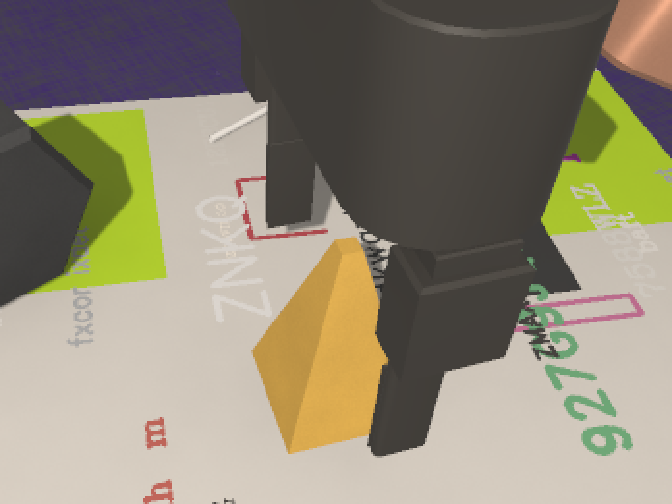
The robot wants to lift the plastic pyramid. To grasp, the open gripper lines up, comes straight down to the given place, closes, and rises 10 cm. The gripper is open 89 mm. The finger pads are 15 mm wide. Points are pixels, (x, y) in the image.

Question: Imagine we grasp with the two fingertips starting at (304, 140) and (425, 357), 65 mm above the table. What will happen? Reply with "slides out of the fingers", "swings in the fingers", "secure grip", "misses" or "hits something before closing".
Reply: misses
